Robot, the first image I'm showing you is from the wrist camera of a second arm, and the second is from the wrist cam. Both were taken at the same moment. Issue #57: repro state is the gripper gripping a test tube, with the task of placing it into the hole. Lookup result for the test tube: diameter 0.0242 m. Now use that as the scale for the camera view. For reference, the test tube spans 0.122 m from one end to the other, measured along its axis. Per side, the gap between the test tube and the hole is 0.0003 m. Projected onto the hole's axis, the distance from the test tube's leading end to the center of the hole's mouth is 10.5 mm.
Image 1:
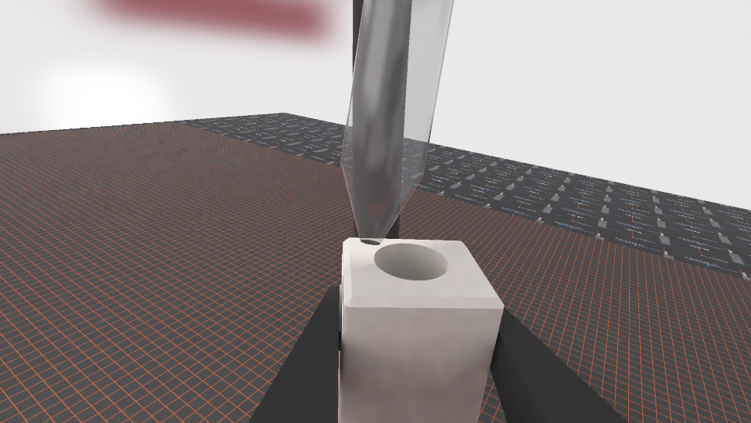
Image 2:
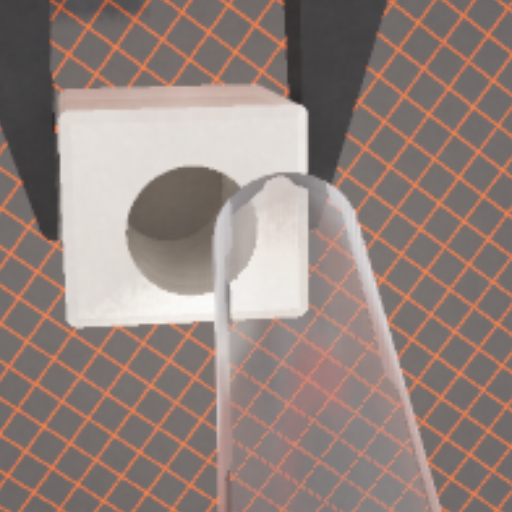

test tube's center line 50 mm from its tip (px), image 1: (398, 68)
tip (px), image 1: (370, 242)

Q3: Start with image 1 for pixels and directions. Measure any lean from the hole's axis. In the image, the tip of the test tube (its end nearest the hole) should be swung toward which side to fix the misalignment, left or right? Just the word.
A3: right

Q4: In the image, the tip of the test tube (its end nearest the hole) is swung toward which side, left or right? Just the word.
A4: left

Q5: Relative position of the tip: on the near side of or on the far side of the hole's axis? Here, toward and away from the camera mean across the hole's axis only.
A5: near side

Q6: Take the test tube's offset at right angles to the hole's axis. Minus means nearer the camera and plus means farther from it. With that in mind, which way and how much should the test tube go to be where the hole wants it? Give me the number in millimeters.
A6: +10.9 mm
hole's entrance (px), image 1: (411, 260)
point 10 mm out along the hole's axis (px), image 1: (414, 233)
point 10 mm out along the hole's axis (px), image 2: (197, 241)
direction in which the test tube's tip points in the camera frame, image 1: [-0.16, 0.98, 0.15]
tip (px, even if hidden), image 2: (279, 192)

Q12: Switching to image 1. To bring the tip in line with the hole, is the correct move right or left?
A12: right

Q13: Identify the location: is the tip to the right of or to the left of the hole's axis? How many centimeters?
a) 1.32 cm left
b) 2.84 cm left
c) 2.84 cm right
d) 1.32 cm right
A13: a
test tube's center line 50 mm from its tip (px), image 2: (298, 319)
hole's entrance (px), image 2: (192, 231)
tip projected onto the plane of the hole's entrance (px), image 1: (368, 272)
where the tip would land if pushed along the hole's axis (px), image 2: (270, 183)
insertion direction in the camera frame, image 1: [-0.07, 0.93, 0.37]

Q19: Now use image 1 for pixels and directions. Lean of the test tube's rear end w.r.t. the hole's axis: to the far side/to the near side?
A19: far side

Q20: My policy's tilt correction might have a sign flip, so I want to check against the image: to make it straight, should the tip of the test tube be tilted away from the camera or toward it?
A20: The tip should be tilted away from the camera.
